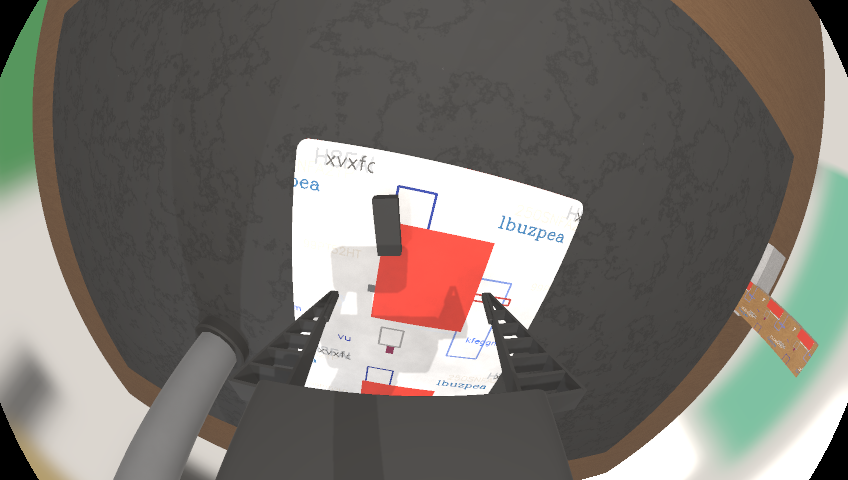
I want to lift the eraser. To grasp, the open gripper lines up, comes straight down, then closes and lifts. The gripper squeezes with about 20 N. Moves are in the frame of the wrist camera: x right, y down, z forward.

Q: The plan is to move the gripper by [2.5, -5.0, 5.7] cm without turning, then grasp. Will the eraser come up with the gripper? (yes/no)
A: no
